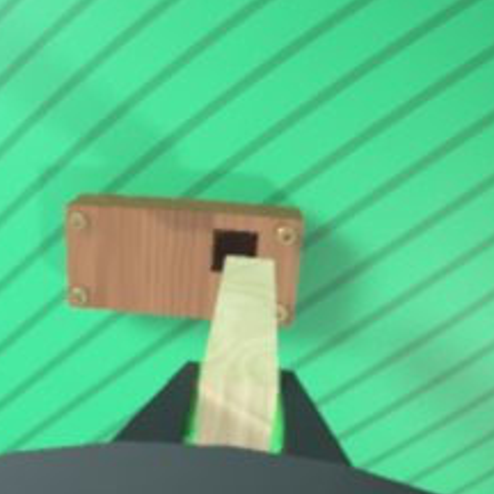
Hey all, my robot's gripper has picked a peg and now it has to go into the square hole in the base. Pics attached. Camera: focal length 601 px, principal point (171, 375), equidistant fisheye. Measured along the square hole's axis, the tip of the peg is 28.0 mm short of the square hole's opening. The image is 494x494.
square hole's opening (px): (234, 252)
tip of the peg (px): (248, 280)
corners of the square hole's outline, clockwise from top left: (213, 228), (259, 232), (255, 275), (210, 271)
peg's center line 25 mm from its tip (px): (245, 310)
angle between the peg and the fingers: 0°
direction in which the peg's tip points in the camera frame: [0.15, -0.47, 0.87]
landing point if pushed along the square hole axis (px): (250, 254)
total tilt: 0°
